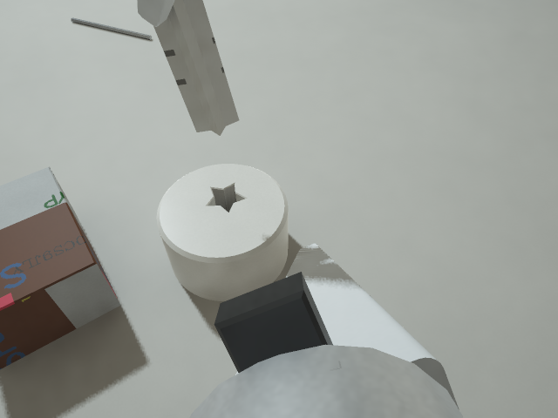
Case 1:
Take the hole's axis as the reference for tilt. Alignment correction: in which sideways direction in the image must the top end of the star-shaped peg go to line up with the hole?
Right

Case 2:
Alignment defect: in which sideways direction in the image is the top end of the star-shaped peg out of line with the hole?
Left

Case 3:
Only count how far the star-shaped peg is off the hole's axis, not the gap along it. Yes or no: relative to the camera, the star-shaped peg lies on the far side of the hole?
Yes

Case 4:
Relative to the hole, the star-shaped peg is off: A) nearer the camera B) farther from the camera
B

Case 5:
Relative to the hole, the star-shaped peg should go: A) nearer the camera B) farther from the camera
A

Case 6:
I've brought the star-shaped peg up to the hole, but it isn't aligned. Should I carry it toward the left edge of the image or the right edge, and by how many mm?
The left edge, 1 mm
